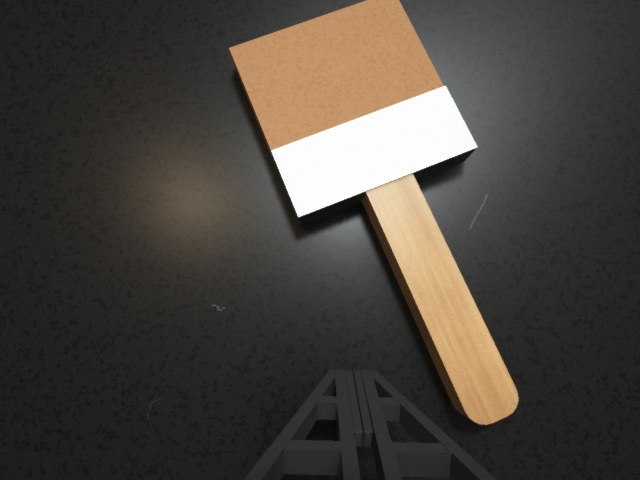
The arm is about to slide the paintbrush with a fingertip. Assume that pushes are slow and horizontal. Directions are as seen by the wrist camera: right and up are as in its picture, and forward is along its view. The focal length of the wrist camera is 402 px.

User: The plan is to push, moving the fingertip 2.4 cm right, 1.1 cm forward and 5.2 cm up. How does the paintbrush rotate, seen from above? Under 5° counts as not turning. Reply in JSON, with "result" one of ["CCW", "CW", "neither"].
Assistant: {"result": "CCW"}

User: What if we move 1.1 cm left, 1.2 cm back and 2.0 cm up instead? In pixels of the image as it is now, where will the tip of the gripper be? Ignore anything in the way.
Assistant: (319, 323)
